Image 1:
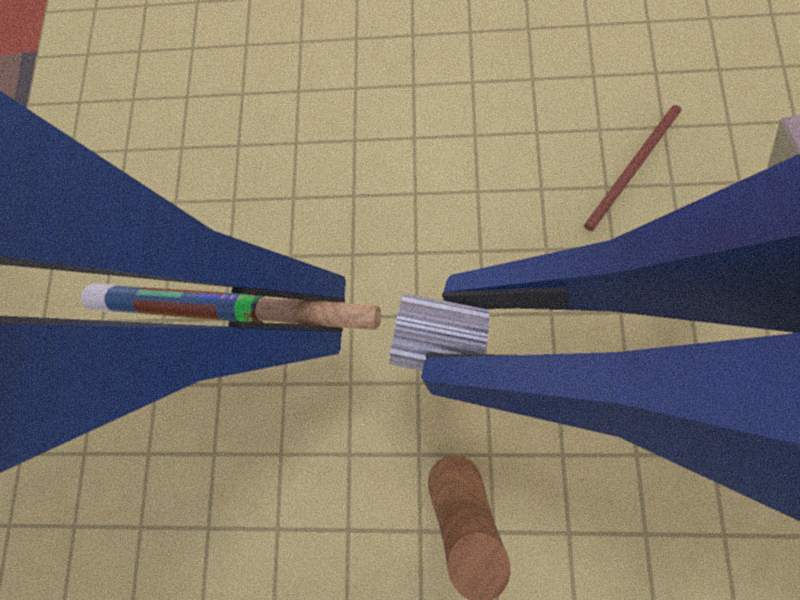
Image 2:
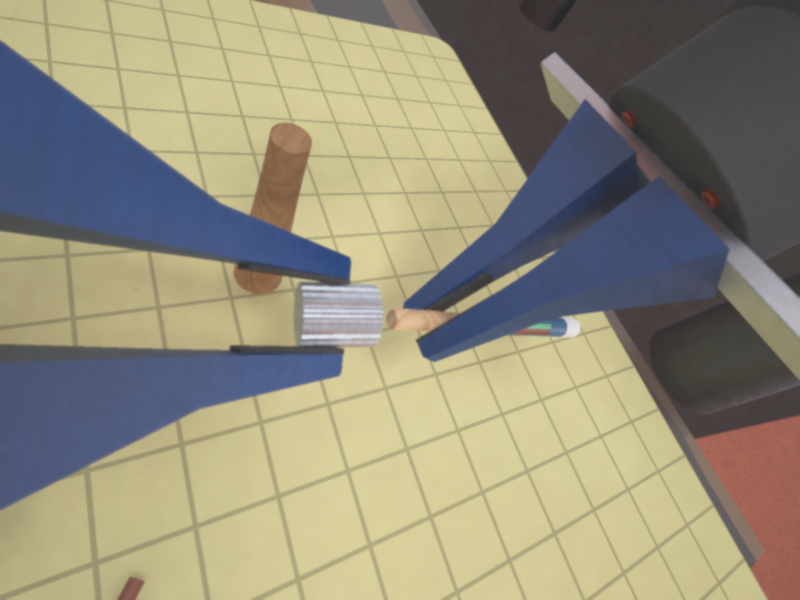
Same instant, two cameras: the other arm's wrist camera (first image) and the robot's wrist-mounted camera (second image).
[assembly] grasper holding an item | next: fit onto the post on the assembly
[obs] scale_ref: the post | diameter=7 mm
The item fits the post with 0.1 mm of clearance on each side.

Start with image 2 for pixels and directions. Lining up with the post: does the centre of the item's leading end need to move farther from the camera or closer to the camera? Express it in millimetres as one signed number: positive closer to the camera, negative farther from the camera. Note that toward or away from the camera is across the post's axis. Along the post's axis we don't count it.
3.3
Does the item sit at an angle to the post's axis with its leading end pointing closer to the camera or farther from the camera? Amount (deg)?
15.2° closer
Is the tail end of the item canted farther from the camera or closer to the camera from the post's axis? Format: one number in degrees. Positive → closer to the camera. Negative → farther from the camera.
-15.2
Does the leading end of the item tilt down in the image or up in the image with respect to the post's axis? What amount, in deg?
2.3° up
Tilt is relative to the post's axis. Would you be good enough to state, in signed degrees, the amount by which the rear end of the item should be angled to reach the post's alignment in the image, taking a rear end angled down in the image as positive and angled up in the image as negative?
-2.3°
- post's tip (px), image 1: x=377, y=317
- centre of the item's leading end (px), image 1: x=396, y=328
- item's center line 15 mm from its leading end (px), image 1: x=450, y=339
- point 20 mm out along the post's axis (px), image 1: x=449, y=322
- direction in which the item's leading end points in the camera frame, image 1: [-0.98, -0.19, 0.06]
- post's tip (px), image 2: x=391, y=318
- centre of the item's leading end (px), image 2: x=372, y=315
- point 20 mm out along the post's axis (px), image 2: x=336, y=316
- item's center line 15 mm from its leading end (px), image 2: x=326, y=315
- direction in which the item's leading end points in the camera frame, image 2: [0.93, 0.02, 0.38]
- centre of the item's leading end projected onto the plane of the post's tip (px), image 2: x=385, y=316
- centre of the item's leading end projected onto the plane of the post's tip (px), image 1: x=379, y=327
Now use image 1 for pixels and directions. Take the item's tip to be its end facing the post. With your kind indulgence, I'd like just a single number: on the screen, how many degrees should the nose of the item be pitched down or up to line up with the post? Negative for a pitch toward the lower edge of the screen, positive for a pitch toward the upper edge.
-6.9°
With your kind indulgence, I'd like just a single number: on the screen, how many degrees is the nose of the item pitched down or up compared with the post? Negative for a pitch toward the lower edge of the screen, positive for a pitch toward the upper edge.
+6.9°
